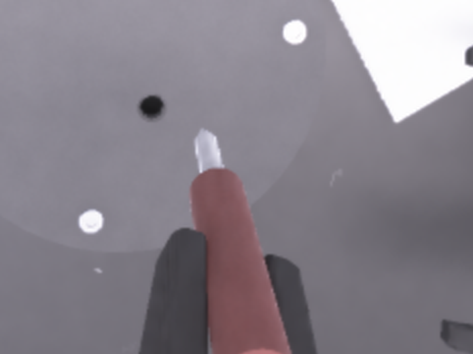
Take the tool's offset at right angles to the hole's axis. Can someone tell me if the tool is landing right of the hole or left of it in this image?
It's landing right of it.
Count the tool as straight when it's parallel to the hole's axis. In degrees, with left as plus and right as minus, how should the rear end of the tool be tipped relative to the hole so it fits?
-4°
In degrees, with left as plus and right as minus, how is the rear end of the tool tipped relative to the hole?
+4°
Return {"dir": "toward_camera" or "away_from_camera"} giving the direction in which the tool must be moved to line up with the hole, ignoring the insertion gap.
{"dir": "away_from_camera"}
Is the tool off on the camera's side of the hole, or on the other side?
the camera's side
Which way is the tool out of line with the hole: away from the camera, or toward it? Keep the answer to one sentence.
It is out of line toward the camera.
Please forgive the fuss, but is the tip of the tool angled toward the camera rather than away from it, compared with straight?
Yes
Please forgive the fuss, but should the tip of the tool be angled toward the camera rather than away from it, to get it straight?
No
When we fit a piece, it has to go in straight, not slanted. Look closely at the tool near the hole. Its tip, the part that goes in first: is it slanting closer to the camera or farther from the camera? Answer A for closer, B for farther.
A
